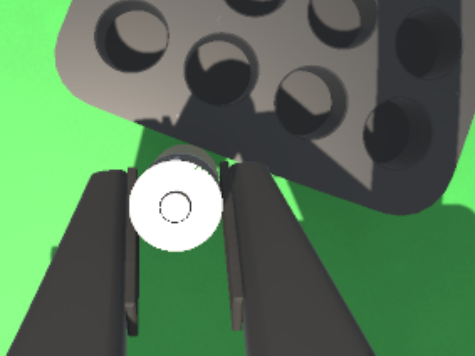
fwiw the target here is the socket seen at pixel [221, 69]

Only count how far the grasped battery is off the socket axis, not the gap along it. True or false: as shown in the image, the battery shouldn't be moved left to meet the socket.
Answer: True
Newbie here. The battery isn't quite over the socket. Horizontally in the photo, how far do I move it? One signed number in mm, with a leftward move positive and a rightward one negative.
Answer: -8 mm
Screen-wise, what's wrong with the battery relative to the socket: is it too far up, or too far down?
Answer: It's too far down on the screen.
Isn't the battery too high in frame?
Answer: No
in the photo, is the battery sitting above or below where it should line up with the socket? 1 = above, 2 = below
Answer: 2
